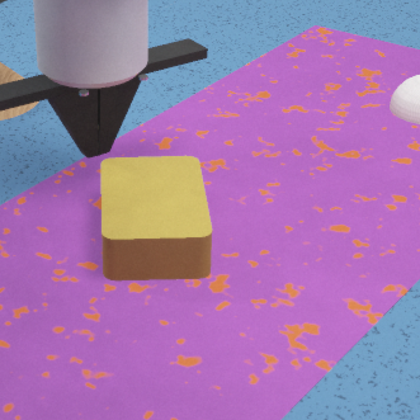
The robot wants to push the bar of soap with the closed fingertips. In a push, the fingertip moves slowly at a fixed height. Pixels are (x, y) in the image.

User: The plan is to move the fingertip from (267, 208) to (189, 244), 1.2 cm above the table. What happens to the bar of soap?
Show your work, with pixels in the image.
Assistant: In the image, it goes mostly left.
The center of mass is at (153, 214).
The push's line passes below the center of mass.
Pushing left, below the center of mass, turns it clockwise.
Answer: It slides, and turns clockwise by about 25° (seen from above).
